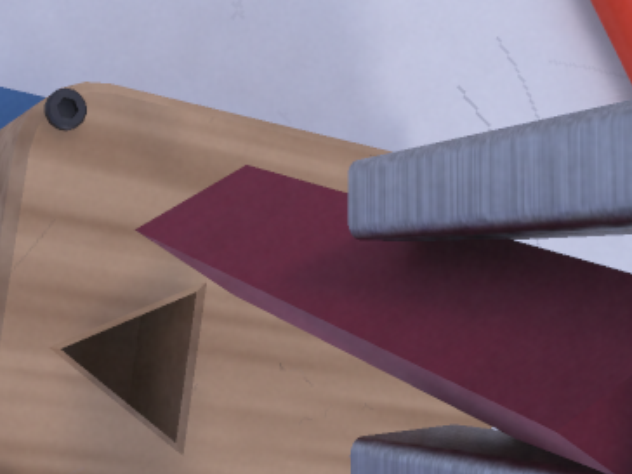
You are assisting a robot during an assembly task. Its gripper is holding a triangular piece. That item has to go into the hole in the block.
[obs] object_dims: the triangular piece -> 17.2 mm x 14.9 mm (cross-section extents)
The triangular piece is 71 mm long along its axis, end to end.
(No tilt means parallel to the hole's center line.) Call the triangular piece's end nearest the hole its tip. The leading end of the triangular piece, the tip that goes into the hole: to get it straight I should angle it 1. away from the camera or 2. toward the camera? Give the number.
1
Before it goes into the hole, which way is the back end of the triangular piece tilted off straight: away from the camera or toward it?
The back end is tilted 3° away from the camera.
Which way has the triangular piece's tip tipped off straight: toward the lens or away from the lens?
Toward the lens, by 3°.
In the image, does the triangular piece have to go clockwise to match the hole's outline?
Yes.
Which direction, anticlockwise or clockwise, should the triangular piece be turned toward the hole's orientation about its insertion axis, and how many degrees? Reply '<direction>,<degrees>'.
clockwise,10
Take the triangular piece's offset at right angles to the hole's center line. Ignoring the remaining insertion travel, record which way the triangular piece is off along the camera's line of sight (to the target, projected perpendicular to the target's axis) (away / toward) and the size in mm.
Away, 4.1 mm
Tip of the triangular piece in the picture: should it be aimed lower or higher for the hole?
lower
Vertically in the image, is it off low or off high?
High
